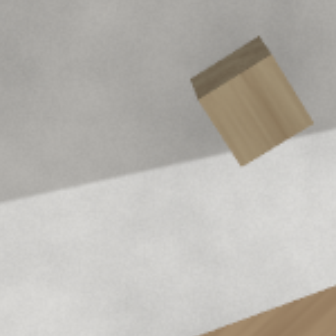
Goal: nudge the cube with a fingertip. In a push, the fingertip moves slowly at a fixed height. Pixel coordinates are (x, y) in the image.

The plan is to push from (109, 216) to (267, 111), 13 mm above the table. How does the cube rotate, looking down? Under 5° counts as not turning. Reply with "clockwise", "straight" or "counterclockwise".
counterclockwise
